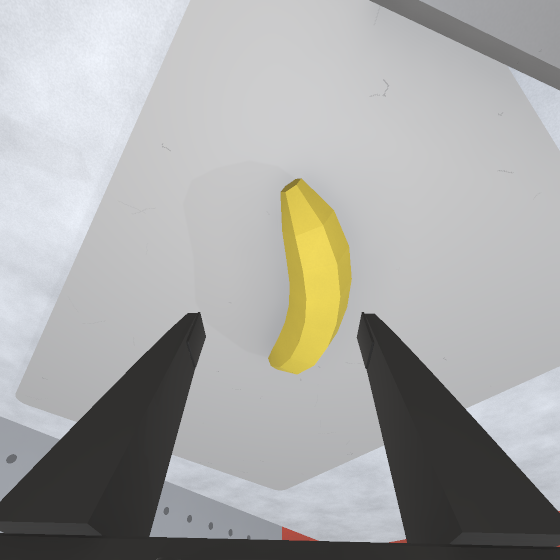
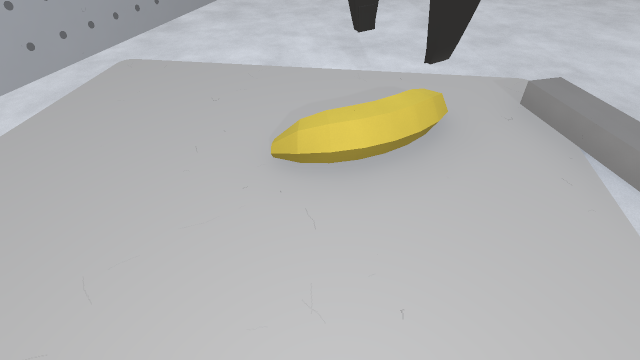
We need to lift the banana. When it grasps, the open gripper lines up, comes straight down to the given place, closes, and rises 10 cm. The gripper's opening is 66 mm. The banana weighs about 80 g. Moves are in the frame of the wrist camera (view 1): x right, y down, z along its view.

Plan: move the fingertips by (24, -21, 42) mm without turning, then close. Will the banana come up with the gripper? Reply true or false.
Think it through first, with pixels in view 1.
Open fingertips: (264, 276) and (379, 276)
Their height above the table: 11 mm
Way in: clear.
The fingers overlap it by 19 mm from their tips.
Width at the pads: 35 mm
Once gripped, the pads press on it head-on.
Weight: about 80 g
Center of mass: (309, 303), 19 mm horizontally from the middle of where it's gripped
The pads can hold that.
Answer: true

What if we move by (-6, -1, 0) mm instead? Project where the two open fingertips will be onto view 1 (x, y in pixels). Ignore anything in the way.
(189, 321) and (345, 321)

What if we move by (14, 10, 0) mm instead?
(237, 347) and (393, 348)
